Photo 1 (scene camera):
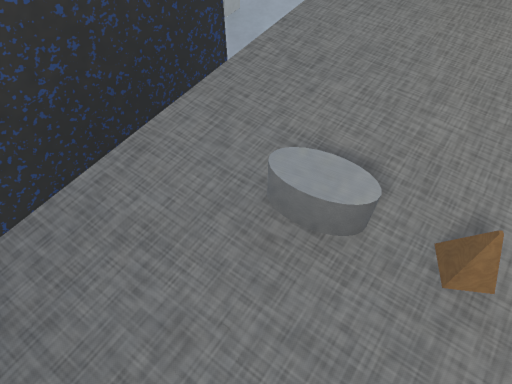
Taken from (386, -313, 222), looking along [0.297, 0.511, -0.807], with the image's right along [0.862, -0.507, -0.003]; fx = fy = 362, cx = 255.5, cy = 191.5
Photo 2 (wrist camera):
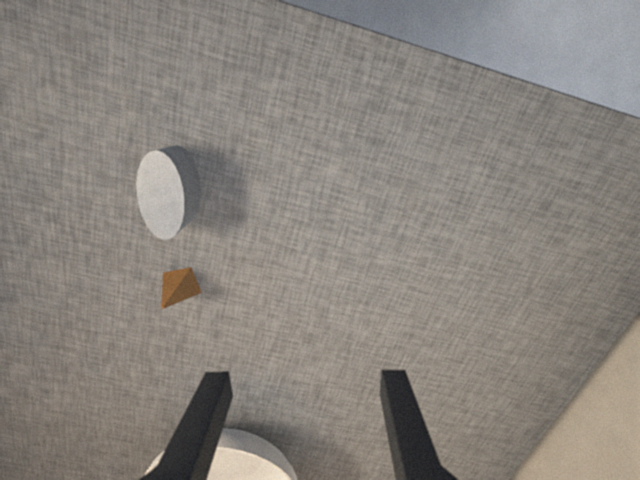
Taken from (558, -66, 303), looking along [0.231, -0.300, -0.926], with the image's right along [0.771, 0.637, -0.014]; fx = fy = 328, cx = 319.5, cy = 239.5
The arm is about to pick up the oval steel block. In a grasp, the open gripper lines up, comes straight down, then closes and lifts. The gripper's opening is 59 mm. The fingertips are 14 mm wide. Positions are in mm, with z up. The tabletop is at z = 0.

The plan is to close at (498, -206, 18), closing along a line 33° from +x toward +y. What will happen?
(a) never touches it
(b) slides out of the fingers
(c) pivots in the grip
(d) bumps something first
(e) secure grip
e
